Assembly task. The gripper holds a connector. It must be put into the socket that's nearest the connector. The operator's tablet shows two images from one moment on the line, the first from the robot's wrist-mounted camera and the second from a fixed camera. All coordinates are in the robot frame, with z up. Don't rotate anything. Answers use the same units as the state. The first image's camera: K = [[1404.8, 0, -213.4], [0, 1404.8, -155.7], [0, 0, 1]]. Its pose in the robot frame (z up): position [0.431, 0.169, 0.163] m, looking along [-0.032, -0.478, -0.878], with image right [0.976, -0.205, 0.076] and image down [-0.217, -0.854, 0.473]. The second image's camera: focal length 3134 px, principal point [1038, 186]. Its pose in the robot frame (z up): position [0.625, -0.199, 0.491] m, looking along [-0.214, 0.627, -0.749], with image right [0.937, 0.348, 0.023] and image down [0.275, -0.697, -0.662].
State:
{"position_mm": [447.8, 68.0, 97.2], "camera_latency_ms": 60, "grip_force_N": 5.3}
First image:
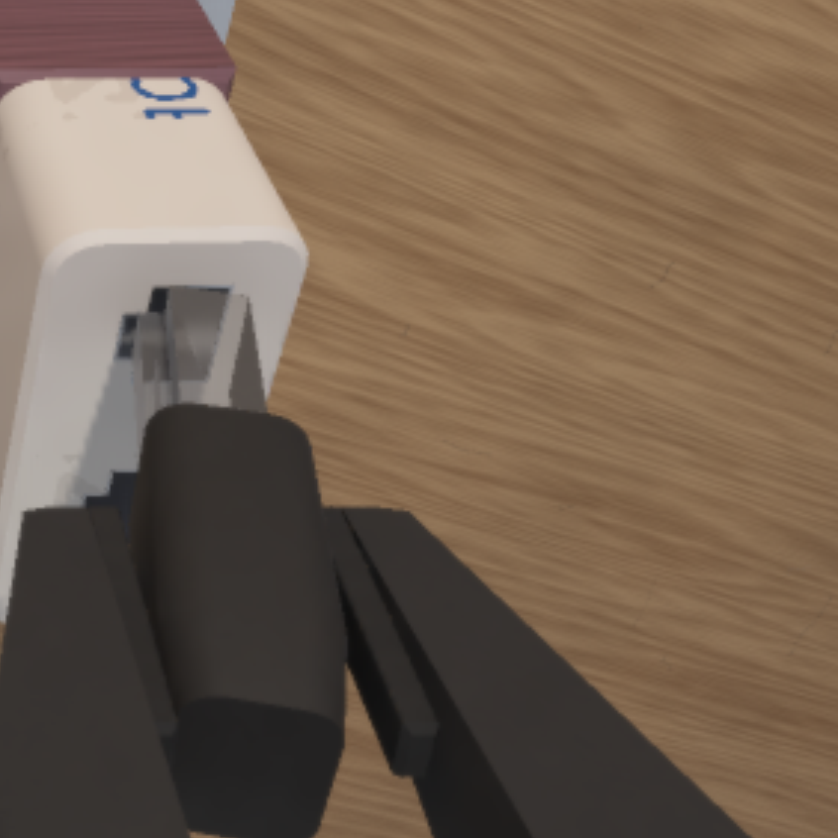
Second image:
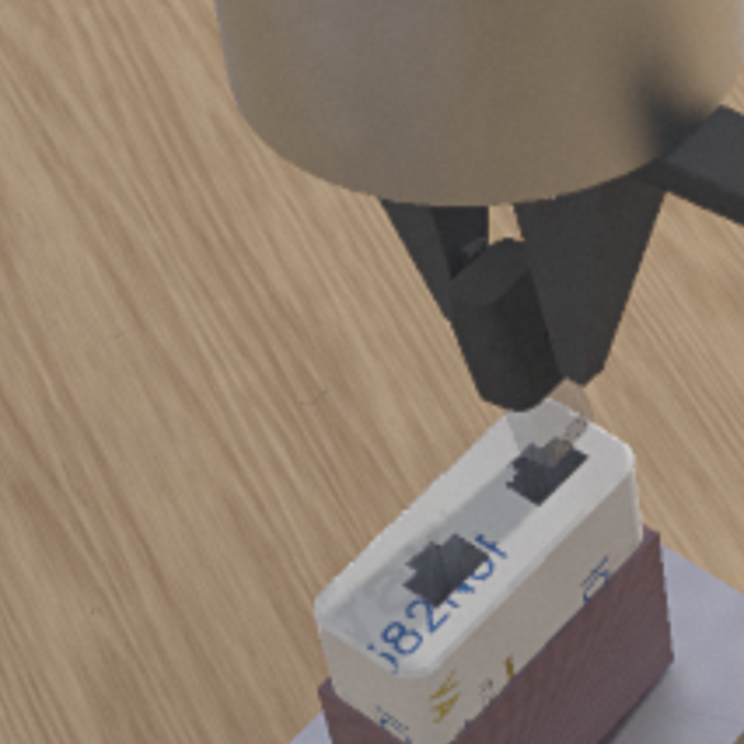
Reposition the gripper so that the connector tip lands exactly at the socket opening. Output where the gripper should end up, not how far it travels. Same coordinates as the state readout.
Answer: [447.1, 64.1, 93.3]
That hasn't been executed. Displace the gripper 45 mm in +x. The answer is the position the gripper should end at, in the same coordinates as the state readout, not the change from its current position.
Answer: [492.8, 68.0, 97.2]
